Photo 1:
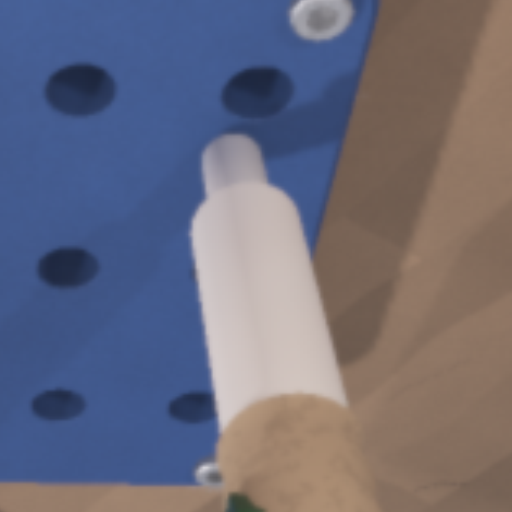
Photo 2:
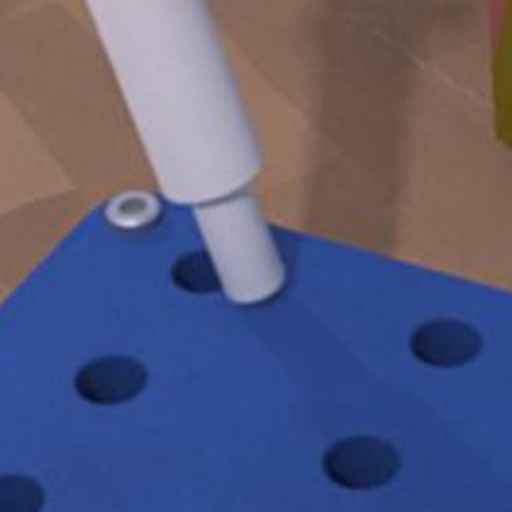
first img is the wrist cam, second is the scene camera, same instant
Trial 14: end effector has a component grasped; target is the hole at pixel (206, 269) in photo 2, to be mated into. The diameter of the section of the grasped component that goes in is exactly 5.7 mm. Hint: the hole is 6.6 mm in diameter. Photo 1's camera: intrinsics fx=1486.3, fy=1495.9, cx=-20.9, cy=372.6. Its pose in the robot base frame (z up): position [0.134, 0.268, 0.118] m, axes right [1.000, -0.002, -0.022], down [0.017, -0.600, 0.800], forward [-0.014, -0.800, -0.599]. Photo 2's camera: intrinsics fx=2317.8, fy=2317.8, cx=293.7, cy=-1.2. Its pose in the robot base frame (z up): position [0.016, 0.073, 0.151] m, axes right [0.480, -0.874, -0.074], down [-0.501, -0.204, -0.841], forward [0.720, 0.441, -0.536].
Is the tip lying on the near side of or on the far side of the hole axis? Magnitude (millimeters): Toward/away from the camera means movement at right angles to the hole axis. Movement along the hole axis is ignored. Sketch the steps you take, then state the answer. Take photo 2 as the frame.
Photo 2: tip at (255,284), hole at (206,269)
Photo 1: tip at (231,158), hole at (258,95)
Let g be the gap along the axis, d the offset away from photo 2's camera, and s the offset to the right in photo 2
s ≈ 4.5 mm
In photo 2 it looks -2.0 mm out along the axis: 0.78 g + 0.63 d - 0.01 s = -2.0
In photo 1 it looks -3.3 mm across the axis (right is positive): 0.94 d + 0.35 s = -3.3
Solving: g = 1.7 mm, d = -5.2 mm
Answer: 5.2 mm to the near side
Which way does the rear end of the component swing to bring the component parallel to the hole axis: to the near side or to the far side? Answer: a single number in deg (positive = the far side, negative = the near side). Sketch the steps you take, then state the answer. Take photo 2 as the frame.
If it were straight, the component would be seen about 51° from end-on
It's seen about 60° from end-on
Its rear end leans 60 - 51 = 9° to the far side, so its tip points to the near side
Answer: -9
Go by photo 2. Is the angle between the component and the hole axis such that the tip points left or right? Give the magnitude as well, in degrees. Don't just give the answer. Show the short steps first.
Tip at (255,284)
30 mm back along its center line: (148,6)
If it were straight, that would be at (226,13)
The difference has a component of 76.9 px left
At about 11.58 px/mm, that's 76.9 / 11.58 = 6.6 mm
Its rear end leans asin(6.6 / 30) = 13° that way, so its tip points right
Answer: 13 degrees right
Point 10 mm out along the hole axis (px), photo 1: (268,172)
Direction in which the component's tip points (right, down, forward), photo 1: [0.03, -0.62, 0.79]
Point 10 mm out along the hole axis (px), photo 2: (195,185)
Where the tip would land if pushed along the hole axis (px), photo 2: (257,299)
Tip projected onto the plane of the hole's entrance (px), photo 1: (229,146)
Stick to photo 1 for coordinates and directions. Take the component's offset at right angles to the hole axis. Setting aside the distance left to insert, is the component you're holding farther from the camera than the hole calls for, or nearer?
Farther
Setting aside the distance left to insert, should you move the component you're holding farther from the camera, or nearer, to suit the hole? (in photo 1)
Nearer
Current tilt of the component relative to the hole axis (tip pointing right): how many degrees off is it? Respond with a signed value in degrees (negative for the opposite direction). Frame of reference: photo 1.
-3
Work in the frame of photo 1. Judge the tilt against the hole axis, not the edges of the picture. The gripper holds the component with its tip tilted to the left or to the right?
The tip is tilted to the left.
